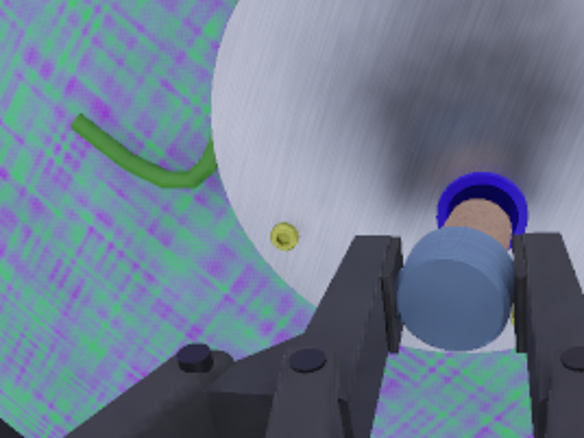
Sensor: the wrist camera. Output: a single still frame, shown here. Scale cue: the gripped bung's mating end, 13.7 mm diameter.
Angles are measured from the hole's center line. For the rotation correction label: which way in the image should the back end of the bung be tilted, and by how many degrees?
Right, 9°

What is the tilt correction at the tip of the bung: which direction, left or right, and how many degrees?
Left, 9°

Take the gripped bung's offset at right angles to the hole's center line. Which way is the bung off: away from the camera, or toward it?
away

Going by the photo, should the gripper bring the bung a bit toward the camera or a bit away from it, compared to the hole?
A bit toward the camera, 1.4 mm.
